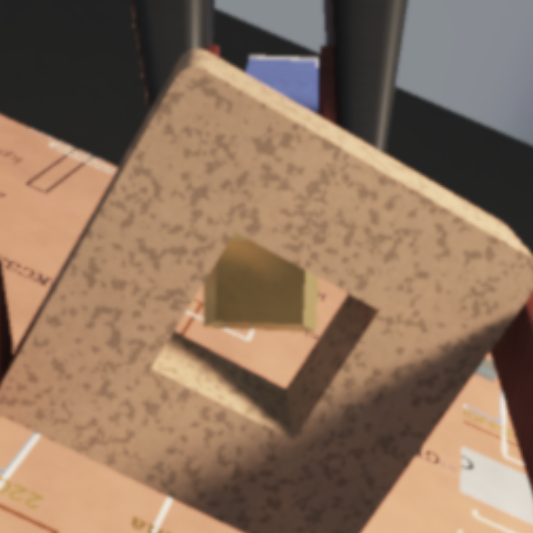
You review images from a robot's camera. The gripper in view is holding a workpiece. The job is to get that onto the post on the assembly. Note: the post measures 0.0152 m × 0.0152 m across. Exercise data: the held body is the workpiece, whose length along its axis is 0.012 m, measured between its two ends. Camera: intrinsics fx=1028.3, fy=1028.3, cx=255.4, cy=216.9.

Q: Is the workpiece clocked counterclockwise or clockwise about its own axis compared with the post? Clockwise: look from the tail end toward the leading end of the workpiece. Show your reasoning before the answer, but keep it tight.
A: Across its leading end, its midline runs from (95, 207) to (414, 378)
Matched to the post, that would run from (73, 294) to (444, 297)
So it's rolled about 29° clockwise
Answer: clockwise
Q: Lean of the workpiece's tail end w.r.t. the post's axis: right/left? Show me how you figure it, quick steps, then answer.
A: Leading end at (260, 295)
10 mm back along its center line: (264, 330)
If it were straight, that would be at (256, 331)
The difference has a component of 7.9 px right
At about 9.27 px/mm, that's 7.9 / 9.27 = 0.9 mm
Its tail end leans asin(0.9 / 10) = 5° that way, so its leading end points left
Answer: right
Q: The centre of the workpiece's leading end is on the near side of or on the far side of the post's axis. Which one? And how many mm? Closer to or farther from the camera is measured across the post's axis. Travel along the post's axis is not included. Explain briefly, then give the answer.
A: Leading end at (260, 295), post at (260, 282)
Gap along the axis ≈ 12.7 mm
Pushed straight on, it lands at (264, 257)
Its miss has a component of 24.9 px to the near side
Scale that way ≈ 7.2 px/mm
Offset = 24.9 / 7.2 = 3.5 mm
Answer: 3.5 mm to the near side
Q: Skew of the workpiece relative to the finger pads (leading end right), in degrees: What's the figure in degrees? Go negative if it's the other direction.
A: 0
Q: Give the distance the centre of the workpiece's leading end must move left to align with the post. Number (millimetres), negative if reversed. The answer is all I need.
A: 0.2
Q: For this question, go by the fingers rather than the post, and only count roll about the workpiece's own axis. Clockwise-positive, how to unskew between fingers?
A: -29°
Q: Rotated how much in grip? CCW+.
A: -29°
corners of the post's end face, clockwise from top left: (216, 238), (306, 242), (303, 325), (215, 321)
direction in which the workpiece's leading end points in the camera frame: [-0.04, -0.30, 0.95]
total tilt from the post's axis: 5°
